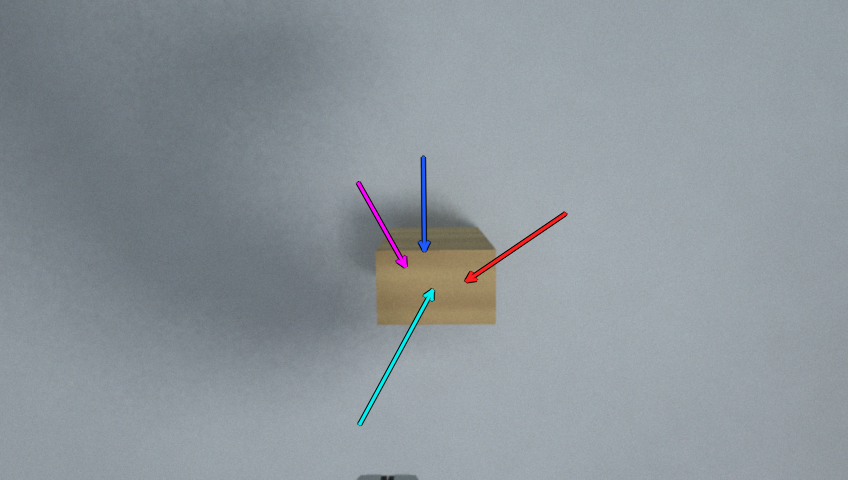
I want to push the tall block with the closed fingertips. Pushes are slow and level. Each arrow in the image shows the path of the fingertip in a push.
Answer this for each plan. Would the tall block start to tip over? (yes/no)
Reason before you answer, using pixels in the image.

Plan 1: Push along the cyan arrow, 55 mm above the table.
Center of mass: [435, 268]
Path: [359, 424] to [432, 290]
The push is 55 mm up, and the edge of the base is 12 mm past the center of mass.
Tipping takes table friction over about 0.2, and most tables have more.
Answer: yes
